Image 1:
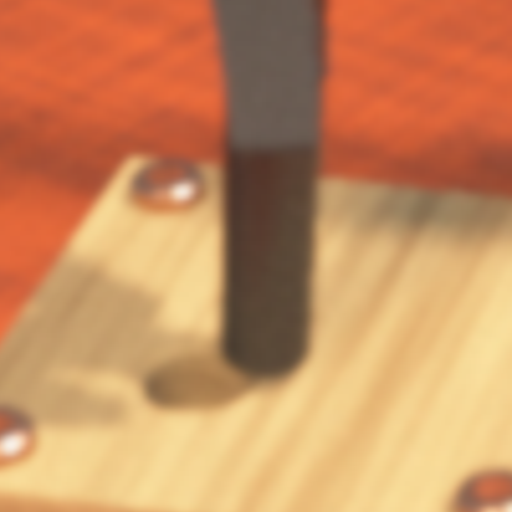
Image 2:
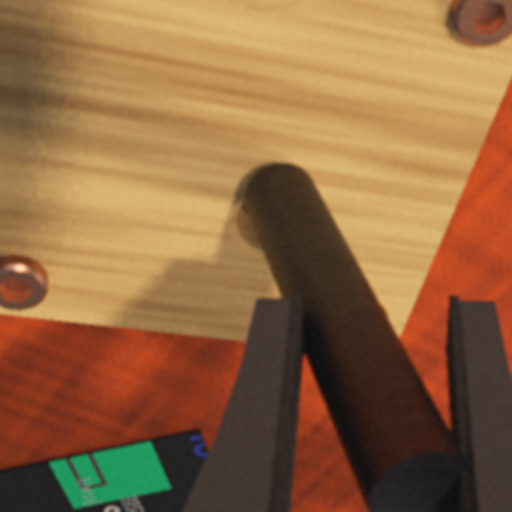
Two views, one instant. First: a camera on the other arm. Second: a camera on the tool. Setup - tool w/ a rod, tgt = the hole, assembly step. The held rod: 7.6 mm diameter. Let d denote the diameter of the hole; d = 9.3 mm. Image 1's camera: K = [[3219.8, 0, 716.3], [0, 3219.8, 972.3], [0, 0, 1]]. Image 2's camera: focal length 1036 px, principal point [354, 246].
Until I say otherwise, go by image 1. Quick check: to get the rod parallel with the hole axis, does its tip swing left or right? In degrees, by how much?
right, 7 deg
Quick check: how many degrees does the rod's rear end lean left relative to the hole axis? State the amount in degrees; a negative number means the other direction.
-7
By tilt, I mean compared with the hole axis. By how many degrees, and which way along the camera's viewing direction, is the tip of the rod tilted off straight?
9° away from the camera
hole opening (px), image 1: [197, 374]
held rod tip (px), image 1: [265, 346]
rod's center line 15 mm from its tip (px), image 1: [270, 198]
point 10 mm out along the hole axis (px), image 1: [181, 267]
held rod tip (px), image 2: [279, 195]
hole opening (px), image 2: [279, 225]
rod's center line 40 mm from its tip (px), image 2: [400, 451]
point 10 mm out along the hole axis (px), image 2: [287, 286]
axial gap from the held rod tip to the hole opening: 2.4 mm
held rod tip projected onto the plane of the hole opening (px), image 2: [278, 181]
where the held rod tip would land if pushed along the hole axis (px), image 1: [268, 372]
